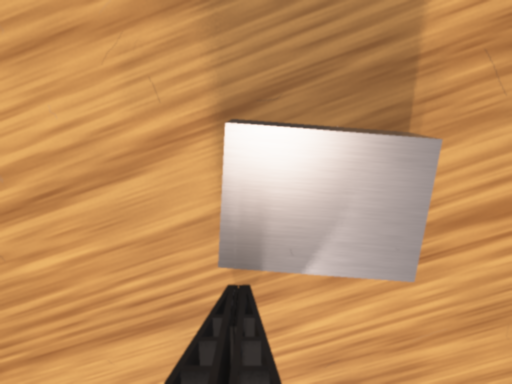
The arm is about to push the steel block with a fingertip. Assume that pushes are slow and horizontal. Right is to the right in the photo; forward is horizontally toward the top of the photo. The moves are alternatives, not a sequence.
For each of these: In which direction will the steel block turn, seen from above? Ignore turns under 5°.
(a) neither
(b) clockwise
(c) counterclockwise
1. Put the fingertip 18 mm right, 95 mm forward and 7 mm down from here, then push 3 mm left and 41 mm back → c
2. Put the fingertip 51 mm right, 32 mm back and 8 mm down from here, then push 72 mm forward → c
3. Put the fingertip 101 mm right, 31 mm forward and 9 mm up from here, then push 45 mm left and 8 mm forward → a
